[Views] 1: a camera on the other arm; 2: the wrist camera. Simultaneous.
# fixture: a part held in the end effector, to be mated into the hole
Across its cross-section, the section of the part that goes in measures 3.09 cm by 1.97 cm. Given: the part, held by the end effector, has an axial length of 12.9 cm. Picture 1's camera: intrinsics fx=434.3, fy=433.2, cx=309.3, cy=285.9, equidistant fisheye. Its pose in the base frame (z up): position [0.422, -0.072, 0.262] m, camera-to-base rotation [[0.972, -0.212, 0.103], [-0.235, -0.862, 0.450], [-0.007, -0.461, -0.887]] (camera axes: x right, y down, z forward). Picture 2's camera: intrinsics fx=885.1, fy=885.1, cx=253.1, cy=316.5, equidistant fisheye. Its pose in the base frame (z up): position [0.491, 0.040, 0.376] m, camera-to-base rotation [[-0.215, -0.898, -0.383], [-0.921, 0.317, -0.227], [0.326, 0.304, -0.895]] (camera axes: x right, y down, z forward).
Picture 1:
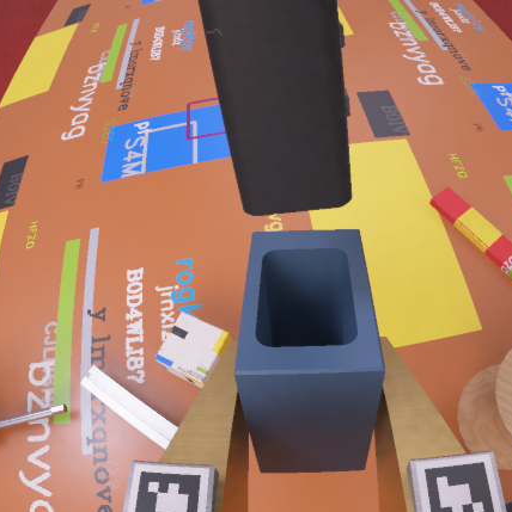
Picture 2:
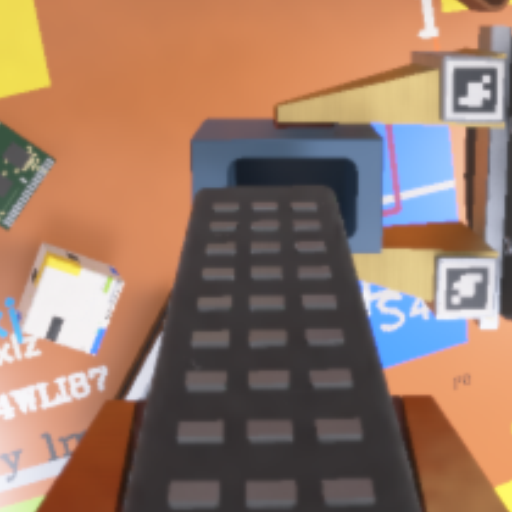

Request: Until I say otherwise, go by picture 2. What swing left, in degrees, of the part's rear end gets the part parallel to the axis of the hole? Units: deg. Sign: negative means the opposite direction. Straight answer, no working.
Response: 1

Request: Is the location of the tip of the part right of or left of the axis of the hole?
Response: Left

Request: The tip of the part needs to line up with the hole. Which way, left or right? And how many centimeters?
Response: Right, 0.66 cm

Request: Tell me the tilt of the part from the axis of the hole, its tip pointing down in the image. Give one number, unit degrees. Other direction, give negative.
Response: -5

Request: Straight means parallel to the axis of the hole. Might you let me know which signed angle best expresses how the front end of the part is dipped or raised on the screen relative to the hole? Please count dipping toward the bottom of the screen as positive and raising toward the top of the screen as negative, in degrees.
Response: -5°

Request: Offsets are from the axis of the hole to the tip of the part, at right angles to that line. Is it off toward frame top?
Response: No

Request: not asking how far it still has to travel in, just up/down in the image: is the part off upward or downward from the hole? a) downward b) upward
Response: a

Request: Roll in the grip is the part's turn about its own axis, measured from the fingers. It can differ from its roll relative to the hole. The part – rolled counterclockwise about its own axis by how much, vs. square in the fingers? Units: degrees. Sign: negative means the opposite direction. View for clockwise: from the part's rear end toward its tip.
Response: 0

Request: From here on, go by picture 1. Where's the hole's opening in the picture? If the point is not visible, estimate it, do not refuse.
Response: (305, 291)

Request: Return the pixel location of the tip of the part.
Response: (297, 173)

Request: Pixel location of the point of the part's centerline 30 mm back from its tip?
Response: (276, 27)

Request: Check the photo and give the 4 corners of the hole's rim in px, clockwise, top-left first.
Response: (263, 250), (346, 247), (359, 344), (254, 347)

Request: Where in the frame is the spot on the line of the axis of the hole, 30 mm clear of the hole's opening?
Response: (301, 173)

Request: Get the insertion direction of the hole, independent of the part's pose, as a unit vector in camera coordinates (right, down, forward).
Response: [0.02, 0.74, 0.67]

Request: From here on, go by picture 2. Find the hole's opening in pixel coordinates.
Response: (292, 199)

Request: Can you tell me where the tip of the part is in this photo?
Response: (264, 228)

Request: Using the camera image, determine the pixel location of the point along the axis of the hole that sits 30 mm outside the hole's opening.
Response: (295, 227)

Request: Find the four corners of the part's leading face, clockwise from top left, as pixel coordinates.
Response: (197, 190), (331, 188), (330, 264), (200, 267)

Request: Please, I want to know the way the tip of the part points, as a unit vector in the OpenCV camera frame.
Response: [0.01, -0.41, 0.91]

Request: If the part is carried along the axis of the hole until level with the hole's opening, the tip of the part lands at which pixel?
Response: (266, 203)

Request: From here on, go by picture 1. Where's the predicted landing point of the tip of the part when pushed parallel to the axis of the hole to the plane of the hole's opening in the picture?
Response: (301, 273)
